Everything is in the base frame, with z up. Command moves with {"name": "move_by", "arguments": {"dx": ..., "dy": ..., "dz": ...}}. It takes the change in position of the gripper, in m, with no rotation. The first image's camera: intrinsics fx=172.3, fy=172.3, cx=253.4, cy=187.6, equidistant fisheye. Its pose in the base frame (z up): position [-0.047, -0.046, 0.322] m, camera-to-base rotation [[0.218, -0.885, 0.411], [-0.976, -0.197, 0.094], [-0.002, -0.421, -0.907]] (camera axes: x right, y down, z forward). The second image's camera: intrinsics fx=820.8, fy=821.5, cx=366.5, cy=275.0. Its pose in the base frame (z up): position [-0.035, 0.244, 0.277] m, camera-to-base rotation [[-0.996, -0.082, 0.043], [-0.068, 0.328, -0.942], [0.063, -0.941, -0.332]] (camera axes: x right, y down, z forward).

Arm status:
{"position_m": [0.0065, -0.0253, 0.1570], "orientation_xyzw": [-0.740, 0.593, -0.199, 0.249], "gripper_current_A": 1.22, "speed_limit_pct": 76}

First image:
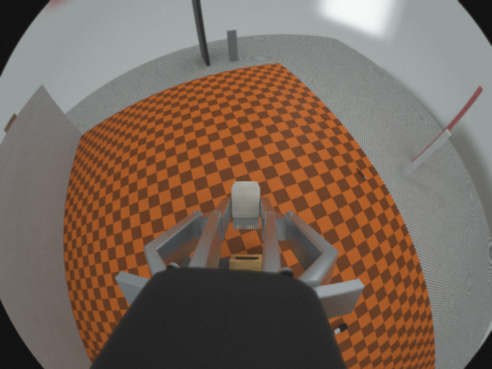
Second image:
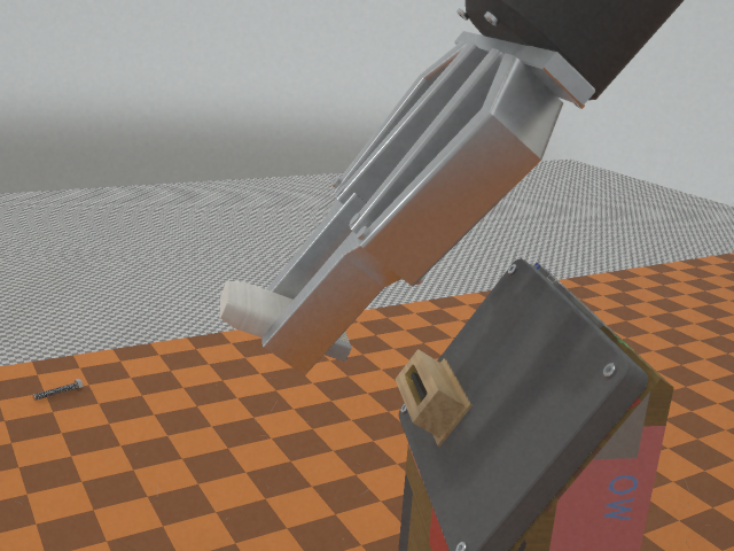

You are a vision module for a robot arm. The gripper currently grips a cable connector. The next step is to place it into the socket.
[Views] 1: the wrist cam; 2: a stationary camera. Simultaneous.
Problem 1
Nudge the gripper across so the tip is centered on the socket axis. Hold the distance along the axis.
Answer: {"name": "move_by", "arguments": {"dx": 0.0000, "dy": 0.0000, "dz": -0.0001}}

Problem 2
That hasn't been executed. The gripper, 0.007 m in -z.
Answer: {"name": "move_by", "arguments": {"dx": 0.0000, "dy": 0.0000, "dz": -0.0070}}
